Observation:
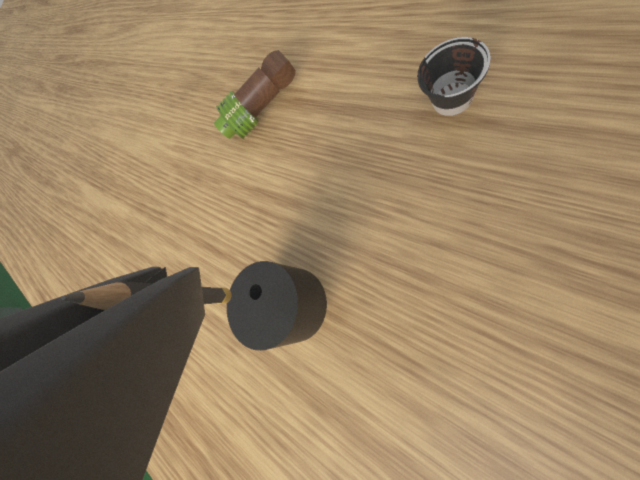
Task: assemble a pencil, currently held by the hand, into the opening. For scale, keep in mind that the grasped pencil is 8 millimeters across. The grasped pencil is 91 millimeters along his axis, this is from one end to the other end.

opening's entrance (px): (255, 292)
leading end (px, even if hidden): (224, 295)
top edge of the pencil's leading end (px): (224, 289)
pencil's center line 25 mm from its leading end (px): (204, 295)
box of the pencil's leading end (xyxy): [218, 289, 230, 301]
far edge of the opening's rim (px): (249, 291)
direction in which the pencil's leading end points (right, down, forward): [0.00, 0.19, 0.98]
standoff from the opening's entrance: 21.7 mm
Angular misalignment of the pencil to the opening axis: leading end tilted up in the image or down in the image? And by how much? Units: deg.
1° up
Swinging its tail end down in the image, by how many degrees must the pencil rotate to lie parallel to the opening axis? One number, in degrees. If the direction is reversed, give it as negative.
-1
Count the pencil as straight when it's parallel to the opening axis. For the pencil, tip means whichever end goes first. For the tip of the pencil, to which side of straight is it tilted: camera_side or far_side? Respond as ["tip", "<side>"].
["tip", "far_side"]
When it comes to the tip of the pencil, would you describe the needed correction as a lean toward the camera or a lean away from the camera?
Toward
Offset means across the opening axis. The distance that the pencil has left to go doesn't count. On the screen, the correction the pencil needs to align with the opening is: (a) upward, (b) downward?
(a) upward
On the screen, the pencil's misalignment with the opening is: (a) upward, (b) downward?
(b) downward
